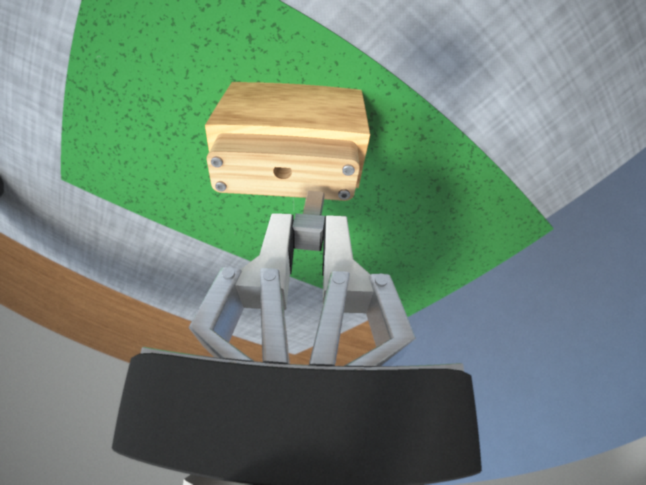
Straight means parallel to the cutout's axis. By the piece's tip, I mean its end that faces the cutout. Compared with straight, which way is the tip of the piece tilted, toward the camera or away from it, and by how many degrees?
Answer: Away from the camera, 7°

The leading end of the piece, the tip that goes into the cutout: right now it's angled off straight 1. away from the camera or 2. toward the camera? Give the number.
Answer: 1

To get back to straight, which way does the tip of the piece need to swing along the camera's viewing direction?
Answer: Toward the camera

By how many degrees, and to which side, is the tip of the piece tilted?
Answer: 5° to the right

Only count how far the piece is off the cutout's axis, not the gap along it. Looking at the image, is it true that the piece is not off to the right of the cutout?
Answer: No

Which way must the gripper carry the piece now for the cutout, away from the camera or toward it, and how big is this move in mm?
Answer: Toward the camera, 6 mm.

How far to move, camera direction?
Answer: 6 mm toward the camera.

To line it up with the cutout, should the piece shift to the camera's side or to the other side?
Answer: the camera's side
